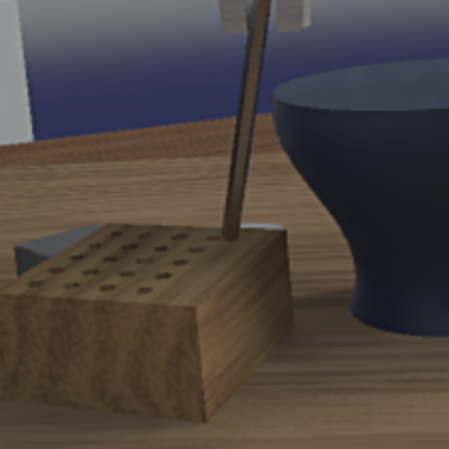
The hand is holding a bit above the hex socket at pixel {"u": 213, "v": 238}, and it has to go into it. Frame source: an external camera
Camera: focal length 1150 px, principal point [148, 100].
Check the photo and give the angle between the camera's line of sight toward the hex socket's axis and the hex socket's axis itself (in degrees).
74.0°
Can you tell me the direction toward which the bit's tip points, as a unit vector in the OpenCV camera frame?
[-0.09, 0.90, 0.44]
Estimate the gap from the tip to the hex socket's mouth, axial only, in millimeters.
1.7 mm
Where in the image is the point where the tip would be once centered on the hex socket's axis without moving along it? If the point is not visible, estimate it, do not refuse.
[212, 231]
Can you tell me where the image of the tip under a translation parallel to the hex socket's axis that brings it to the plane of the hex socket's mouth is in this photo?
[230, 244]
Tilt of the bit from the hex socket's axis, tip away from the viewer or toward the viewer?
away
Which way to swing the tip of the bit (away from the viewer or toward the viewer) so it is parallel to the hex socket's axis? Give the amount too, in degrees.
toward, 16.9°
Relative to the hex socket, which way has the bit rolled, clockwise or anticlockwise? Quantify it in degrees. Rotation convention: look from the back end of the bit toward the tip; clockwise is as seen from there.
Can't tell exactly from this view: probably between 44.0° clockwise and 12.0° anticlockwise. I'd look again from closer, or from another side.
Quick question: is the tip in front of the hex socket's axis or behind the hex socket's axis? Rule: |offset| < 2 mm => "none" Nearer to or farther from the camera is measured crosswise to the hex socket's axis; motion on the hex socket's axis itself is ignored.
in front
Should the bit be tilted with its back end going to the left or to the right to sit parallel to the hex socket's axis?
left
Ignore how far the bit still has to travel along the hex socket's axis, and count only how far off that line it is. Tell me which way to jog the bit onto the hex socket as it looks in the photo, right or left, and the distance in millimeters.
Left, 4.2 millimeters
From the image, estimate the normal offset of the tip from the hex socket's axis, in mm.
8.0 mm
